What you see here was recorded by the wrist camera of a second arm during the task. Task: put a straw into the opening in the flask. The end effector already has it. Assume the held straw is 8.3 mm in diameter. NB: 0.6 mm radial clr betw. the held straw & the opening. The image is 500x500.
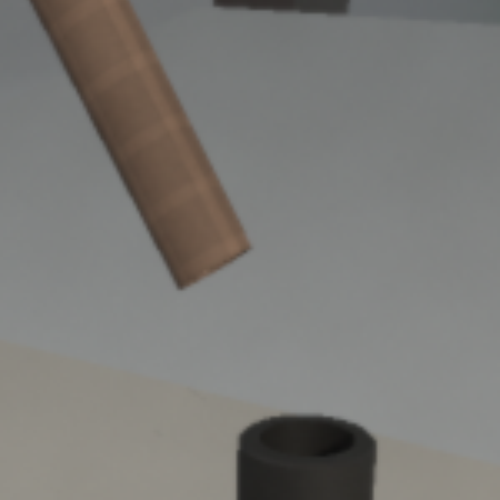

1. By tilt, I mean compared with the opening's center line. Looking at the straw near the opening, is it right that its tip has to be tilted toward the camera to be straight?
No
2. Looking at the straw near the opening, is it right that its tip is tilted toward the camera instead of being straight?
Yes
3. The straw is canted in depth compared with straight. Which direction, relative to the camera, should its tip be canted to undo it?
Away from the camera
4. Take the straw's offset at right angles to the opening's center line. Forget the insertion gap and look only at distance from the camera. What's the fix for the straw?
Move it toward the camera.
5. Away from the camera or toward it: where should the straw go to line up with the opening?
Toward it
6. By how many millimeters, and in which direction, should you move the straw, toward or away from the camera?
9.9 mm toward the camera
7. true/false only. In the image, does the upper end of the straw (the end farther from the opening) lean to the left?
true
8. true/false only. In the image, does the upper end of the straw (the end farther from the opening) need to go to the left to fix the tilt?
false
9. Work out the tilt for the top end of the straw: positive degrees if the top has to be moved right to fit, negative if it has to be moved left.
+30°
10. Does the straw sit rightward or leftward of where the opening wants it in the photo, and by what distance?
Leftward, 9.7 mm
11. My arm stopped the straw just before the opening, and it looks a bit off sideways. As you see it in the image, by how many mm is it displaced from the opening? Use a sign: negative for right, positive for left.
+9.7 mm
